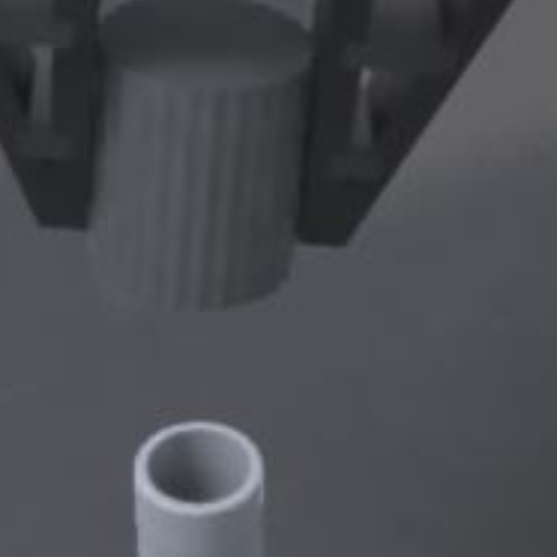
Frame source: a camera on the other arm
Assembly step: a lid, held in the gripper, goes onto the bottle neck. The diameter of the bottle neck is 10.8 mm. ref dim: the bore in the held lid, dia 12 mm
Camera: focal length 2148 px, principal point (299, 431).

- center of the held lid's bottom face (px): (190, 254)
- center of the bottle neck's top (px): (198, 465)
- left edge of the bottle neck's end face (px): (134, 467)
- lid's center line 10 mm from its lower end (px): (198, 146)
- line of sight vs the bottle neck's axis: 45°
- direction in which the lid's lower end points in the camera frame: [-0.09, 0.81, 0.58]
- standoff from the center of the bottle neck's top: 15 mm
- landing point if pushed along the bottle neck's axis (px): (193, 391)
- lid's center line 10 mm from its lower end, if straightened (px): (188, 156)

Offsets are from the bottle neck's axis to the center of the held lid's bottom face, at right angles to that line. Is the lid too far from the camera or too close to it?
Too far from the camera, by 9 mm.

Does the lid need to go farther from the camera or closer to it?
Closer to the camera, by 9 mm.

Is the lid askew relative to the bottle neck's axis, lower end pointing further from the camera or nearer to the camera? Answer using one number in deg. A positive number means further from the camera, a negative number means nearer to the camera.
-8
